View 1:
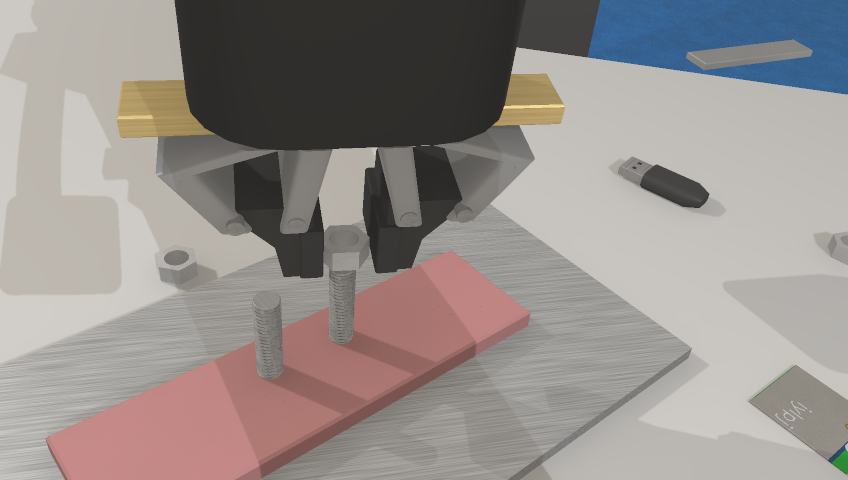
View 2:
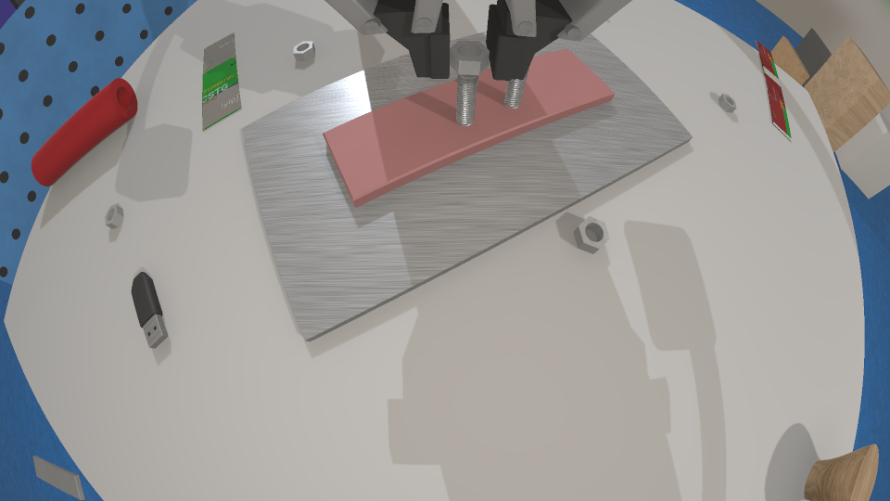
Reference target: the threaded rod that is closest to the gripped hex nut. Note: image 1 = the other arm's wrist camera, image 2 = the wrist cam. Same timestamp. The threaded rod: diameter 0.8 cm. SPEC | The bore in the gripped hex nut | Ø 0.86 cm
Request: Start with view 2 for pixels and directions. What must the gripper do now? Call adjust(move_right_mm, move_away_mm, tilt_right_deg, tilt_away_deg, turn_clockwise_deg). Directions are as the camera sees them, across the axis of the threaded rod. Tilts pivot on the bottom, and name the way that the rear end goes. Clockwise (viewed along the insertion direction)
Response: adjust(0.2, -0.1, 0, 0, 0)
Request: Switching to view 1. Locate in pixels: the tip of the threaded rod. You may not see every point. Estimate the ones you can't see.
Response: x=342, y=266
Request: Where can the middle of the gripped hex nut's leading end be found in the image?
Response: x=343, y=257
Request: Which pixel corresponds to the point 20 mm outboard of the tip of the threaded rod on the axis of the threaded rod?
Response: x=344, y=210
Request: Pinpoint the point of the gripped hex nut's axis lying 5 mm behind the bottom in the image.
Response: x=343, y=243
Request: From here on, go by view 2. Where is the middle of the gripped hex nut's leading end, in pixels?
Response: x=468, y=64
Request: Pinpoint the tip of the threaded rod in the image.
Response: x=468, y=71
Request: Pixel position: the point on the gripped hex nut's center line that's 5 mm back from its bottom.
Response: x=469, y=54
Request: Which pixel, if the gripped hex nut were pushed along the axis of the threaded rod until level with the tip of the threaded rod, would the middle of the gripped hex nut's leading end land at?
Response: x=467, y=71
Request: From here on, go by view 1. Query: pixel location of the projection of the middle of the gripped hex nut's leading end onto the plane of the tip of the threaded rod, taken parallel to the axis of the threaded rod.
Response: x=343, y=266
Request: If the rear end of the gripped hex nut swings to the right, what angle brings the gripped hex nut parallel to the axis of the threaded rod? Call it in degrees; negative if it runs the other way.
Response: 0.4
